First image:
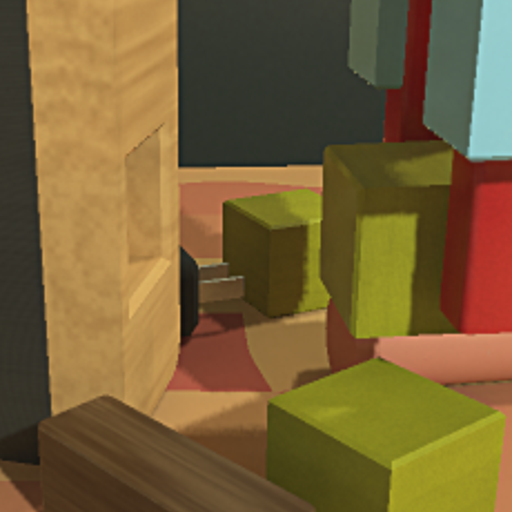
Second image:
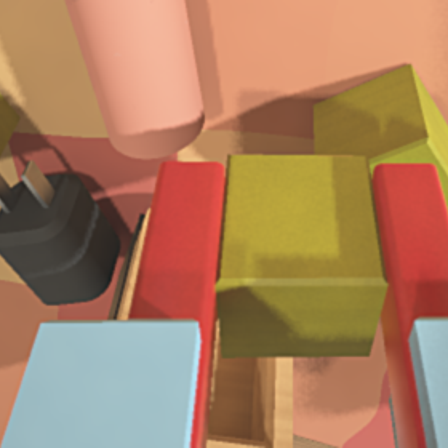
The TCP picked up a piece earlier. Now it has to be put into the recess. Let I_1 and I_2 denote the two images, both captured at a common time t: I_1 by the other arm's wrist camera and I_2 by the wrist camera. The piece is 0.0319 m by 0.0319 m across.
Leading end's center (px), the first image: (336, 238)
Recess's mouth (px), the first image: (150, 214)
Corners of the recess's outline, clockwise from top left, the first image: (127, 163), (167, 128), (169, 257), (131, 307)
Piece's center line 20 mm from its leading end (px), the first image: (430, 233)
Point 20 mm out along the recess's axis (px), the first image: (235, 220)
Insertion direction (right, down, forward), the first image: [-0.95, -0.08, 0.29]
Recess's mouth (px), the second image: (212, 363)
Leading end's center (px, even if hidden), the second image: (294, 290)
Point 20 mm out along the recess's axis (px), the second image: (233, 330)
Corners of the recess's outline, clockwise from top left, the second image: (163, 296), (271, 316), (266, 439), (139, 421)
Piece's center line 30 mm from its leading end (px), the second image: (299, 213)
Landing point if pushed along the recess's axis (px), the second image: (240, 368)
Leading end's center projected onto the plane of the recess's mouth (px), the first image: (140, 224)

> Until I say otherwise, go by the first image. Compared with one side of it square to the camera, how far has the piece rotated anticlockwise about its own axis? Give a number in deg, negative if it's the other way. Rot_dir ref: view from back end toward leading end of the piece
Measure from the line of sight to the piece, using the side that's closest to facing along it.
21

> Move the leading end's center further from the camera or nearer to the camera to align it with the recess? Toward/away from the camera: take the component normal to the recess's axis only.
Further

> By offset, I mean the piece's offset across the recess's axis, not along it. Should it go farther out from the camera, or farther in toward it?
Farther out from the camera, 7.7 mm.

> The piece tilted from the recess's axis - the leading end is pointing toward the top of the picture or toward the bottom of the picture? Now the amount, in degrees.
Down, 6°

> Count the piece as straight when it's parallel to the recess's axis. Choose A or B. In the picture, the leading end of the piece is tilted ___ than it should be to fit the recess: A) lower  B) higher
A

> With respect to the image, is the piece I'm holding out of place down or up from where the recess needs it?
down

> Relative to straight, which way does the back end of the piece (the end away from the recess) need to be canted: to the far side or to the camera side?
Camera side

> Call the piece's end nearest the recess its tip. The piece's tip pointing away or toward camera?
toward
